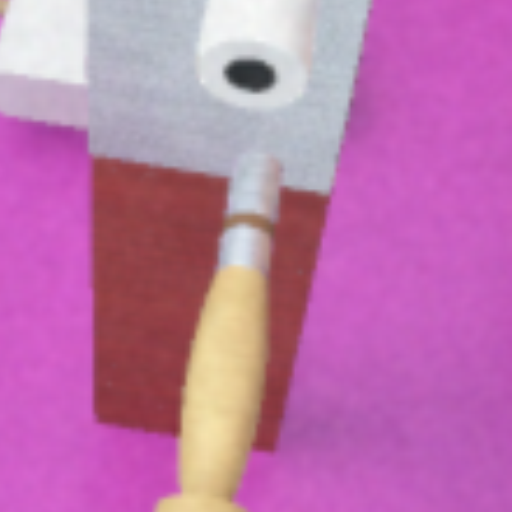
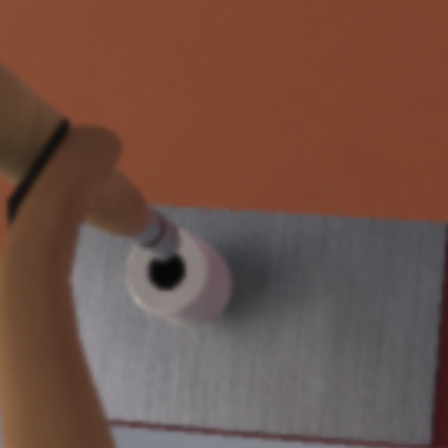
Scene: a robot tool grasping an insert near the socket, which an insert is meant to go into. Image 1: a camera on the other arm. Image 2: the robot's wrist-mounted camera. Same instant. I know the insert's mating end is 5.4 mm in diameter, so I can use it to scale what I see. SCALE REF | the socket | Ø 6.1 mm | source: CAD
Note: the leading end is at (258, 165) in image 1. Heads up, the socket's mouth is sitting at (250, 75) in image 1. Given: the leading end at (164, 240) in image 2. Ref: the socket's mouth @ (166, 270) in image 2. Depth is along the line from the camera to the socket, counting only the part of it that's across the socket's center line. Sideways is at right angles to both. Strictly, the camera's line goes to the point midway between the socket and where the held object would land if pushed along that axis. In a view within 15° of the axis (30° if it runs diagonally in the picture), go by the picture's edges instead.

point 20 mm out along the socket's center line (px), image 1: (223, 222)
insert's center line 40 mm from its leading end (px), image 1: (206, 500)
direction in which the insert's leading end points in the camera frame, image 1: [0.14, -0.78, 0.60]
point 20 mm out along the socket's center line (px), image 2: (123, 244)
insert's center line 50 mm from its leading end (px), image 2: (31, 144)
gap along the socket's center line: 10 mm
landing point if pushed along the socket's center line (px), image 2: (184, 254)
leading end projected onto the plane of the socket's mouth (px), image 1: (271, 92)

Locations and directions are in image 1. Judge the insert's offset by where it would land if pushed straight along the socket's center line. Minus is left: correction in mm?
-3 mm

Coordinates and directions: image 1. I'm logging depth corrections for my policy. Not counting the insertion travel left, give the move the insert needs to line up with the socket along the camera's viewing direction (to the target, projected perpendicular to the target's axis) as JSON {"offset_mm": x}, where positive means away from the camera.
{"offset_mm": -2}

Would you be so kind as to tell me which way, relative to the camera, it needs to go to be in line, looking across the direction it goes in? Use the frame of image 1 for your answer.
Toward the camera
